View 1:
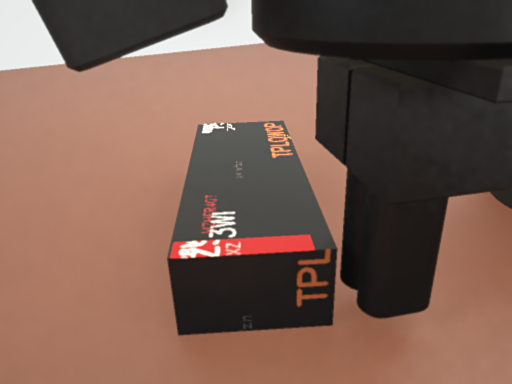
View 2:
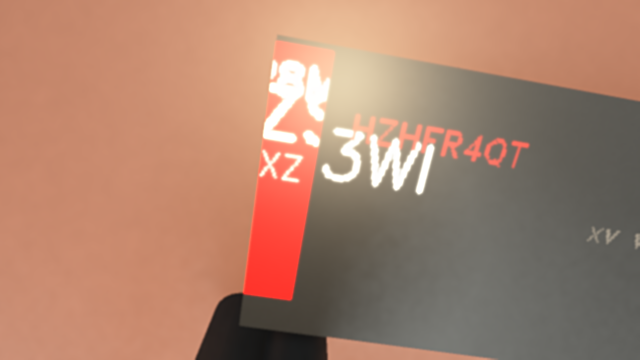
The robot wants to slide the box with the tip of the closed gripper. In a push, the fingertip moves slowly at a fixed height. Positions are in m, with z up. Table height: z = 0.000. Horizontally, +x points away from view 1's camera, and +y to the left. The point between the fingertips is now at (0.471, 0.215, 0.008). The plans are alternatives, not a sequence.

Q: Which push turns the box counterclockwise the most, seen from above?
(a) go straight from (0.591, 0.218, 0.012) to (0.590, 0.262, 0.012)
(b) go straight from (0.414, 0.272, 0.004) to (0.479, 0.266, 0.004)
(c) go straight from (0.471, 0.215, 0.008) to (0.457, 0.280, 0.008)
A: (a)

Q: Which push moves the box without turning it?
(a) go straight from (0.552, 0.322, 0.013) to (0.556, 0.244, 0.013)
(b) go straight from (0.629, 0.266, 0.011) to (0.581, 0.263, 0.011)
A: (b)

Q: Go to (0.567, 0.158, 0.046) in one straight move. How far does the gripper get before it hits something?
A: All the way

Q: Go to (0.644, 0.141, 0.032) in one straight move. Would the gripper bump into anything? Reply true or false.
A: false
